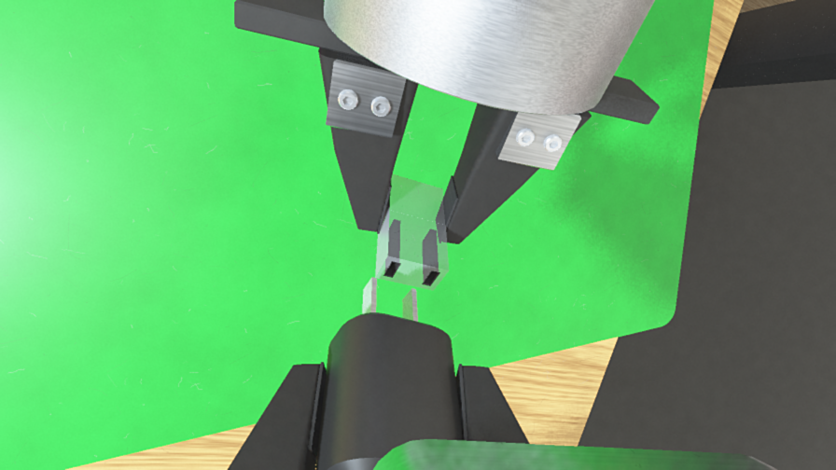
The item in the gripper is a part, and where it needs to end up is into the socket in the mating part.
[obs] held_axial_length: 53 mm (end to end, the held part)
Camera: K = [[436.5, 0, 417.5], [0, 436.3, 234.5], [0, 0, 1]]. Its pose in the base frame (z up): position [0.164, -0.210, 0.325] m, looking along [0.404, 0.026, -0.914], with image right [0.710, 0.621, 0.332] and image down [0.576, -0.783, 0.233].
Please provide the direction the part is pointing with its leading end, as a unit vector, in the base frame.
[-0.17, 0.55, -0.82]

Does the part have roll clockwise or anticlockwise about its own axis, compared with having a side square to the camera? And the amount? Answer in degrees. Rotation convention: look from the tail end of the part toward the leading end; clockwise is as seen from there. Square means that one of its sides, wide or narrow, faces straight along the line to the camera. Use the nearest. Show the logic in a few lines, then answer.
Across its leading end, its midline runs from (367, 282) to (411, 294)
Square to the camera, that would run from (365, 288) to (414, 288)
So it's rolled about 25° clockwise
Answer: clockwise, 25°

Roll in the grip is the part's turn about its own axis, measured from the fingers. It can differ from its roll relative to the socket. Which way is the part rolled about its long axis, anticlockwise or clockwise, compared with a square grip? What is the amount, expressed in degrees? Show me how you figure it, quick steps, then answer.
Across its leading end, its midline runs from (367, 282) to (411, 294)
Square in the fingers, that would run from (365, 288) to (414, 288)
So it's rolled about 26° clockwise
Answer: clockwise, 26°

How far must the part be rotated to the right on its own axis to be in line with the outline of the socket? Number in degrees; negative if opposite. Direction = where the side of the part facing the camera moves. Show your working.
Across its leading end, its midline runs from (367, 282) to (411, 294)
Matched to the socket, that would run from (366, 283) to (412, 292)
So it's rolled about 6° to the right
Answer: -6

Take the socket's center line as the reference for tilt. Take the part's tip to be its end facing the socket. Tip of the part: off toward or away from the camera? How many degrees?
Away, 3°

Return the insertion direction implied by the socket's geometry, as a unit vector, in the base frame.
[-0.18, 0.60, -0.78]

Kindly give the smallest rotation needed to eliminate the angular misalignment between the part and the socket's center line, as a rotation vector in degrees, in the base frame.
[3, 1, 0]

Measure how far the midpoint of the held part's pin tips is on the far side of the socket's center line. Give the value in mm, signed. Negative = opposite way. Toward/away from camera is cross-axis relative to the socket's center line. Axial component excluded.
-0.5

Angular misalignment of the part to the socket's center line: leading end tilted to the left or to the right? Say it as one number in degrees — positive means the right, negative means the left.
-2

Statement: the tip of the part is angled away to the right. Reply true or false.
false

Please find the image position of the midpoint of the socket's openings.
(411, 274)

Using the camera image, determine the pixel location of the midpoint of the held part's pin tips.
(389, 288)

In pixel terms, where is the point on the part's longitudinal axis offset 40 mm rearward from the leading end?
(390, 426)

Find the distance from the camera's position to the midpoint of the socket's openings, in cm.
13.4 cm

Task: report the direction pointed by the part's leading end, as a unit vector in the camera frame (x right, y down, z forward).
[-0.05, -0.72, 0.70]

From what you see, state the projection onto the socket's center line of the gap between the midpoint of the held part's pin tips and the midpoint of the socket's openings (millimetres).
5.6 mm

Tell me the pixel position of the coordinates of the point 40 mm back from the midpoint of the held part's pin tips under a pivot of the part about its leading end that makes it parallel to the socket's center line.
(385, 430)

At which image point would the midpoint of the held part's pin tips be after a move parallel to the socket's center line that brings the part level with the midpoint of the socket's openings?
(390, 273)
